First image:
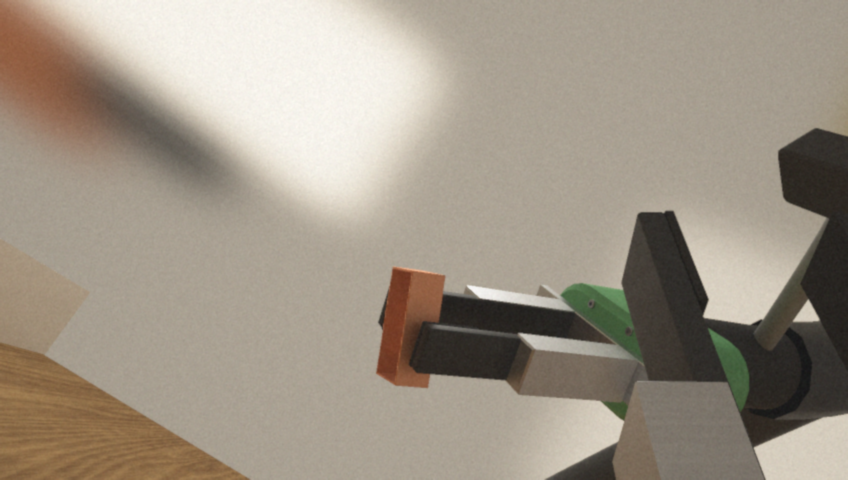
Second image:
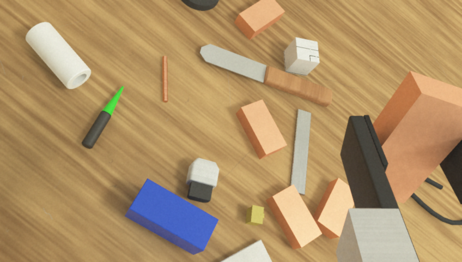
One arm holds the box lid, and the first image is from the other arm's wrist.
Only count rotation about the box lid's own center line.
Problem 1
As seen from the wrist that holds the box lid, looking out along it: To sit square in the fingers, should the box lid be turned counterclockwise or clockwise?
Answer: counterclockwise
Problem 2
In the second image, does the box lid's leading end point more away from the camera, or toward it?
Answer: away
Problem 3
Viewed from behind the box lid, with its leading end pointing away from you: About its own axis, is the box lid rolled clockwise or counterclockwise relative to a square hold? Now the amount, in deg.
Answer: 18 degrees clockwise
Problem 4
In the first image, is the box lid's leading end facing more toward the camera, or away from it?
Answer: toward
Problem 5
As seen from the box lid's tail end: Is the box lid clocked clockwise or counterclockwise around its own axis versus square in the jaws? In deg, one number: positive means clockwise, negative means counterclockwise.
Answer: +18
